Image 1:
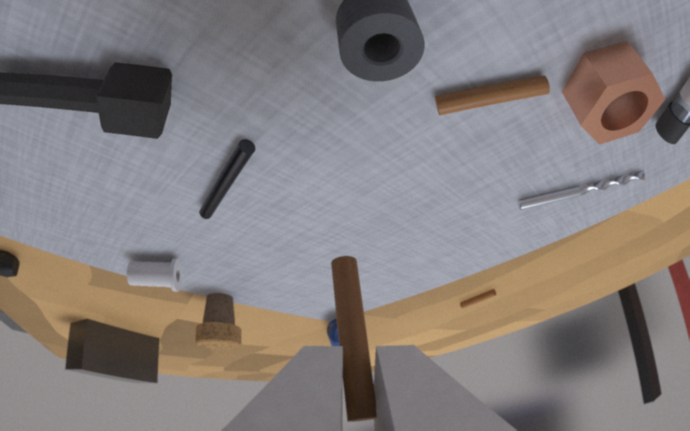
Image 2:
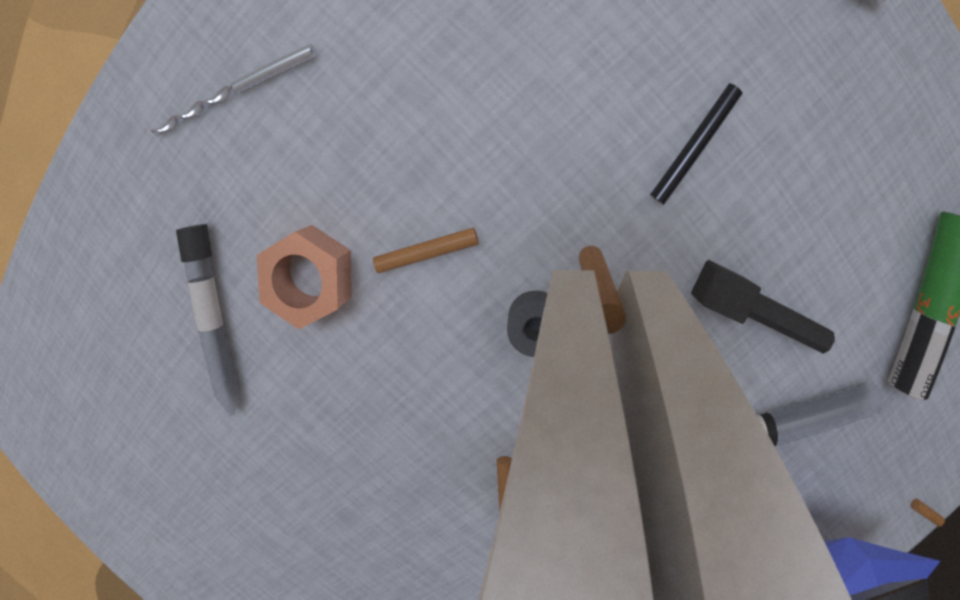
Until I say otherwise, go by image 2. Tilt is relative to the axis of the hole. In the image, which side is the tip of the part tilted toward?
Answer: Right

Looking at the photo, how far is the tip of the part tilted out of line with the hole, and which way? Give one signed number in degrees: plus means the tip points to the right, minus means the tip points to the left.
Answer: 3°

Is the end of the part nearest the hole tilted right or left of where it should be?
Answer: right

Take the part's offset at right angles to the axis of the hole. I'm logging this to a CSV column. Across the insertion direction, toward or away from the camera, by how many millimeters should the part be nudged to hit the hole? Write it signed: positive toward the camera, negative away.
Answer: -23.9

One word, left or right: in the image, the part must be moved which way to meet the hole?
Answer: left

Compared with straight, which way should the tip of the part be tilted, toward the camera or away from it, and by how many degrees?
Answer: Away from the camera, 5°
